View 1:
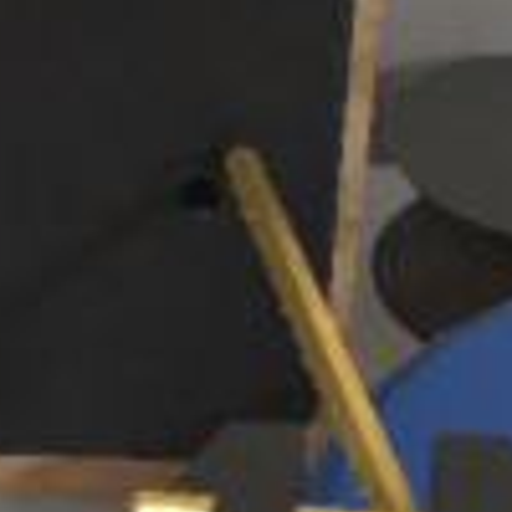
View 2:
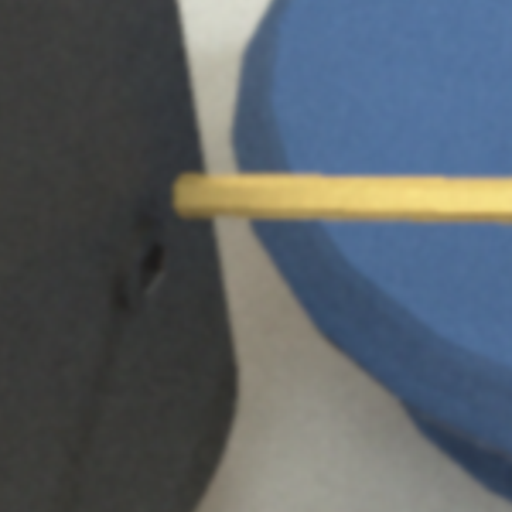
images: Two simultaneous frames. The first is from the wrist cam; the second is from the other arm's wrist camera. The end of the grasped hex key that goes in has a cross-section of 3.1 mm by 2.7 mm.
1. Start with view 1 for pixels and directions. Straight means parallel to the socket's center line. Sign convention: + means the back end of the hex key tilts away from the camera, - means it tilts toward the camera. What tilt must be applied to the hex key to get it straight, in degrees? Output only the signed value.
+8
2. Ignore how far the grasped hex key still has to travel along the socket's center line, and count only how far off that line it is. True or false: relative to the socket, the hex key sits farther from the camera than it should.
False
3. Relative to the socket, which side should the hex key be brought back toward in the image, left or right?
Left
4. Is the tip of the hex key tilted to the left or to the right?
The tip is tilted to the left.
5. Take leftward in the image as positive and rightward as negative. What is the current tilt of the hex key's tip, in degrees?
13°
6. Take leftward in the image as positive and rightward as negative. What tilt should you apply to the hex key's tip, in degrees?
-13°
